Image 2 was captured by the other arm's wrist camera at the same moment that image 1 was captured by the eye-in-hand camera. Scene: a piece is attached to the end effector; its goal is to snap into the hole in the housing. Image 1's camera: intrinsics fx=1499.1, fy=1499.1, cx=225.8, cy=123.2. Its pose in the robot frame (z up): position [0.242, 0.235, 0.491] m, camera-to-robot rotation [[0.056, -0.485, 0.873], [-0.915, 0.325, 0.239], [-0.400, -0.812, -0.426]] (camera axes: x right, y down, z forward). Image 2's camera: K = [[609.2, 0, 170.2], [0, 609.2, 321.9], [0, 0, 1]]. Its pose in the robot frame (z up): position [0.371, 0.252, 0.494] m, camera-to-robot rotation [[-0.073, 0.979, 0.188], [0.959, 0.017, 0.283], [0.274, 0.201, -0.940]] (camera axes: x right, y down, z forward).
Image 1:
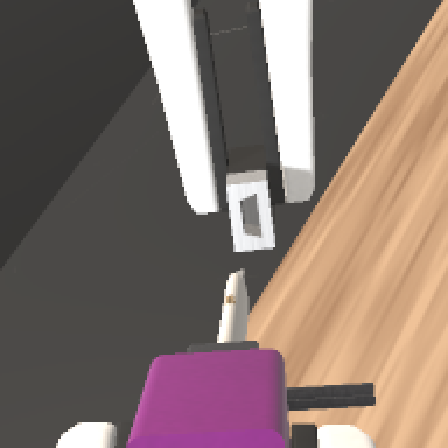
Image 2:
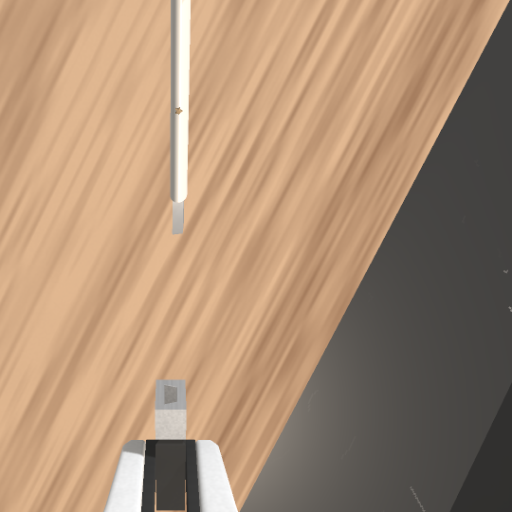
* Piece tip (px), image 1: [238, 290]
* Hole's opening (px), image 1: [250, 216]
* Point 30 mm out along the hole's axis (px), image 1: [248, 287]
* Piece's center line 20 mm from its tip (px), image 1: [232, 341]
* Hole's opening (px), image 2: [170, 394]
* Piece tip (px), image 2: [178, 228]
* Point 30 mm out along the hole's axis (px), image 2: [170, 227]
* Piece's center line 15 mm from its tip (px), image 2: [179, 125]
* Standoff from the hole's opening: 29.7 mm
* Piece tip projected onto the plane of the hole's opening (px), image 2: [177, 392]
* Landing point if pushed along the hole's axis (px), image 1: [242, 220]

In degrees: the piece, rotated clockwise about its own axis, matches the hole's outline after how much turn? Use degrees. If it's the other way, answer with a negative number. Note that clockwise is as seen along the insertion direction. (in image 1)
-3

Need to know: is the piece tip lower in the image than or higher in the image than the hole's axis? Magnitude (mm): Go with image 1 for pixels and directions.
0.5 mm lower

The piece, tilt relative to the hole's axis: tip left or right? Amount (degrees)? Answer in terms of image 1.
1° right

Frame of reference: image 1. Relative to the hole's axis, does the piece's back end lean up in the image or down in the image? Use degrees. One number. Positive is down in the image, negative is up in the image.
-4
